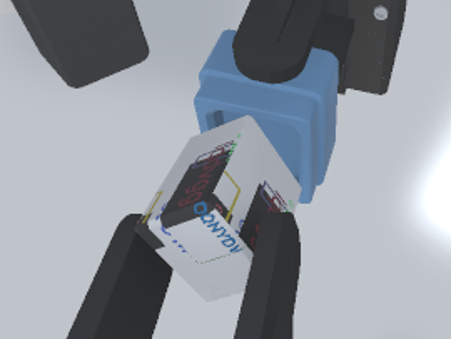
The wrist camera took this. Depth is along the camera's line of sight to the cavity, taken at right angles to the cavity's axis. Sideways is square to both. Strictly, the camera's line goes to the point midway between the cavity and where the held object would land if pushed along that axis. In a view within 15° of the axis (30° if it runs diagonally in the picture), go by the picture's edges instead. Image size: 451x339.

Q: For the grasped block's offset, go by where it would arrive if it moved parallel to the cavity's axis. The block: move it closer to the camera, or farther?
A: Farther

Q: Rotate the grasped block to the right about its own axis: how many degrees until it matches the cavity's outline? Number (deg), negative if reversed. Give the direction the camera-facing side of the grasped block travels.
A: 33

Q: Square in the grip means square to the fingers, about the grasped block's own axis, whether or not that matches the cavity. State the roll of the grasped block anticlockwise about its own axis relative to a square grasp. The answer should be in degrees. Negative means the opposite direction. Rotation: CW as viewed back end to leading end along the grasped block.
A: 21

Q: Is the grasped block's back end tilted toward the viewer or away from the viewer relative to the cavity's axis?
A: Toward

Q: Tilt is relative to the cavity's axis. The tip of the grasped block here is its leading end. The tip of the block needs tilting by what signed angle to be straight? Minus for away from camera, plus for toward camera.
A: +15°

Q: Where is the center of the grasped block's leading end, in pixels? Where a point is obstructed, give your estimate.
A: [248, 163]

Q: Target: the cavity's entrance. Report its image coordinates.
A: [257, 156]

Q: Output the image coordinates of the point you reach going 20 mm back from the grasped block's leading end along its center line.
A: [224, 217]

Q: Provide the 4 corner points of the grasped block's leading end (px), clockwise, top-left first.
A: [194, 138], [250, 116], [298, 186], [246, 204]

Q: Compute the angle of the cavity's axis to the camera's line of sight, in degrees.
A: 52°

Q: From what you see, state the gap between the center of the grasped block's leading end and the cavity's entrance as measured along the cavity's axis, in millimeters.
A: 6.5 mm

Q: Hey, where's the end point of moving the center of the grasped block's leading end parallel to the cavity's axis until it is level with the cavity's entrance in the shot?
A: [256, 143]

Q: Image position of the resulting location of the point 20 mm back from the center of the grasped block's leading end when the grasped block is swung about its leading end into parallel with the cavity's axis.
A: [219, 232]
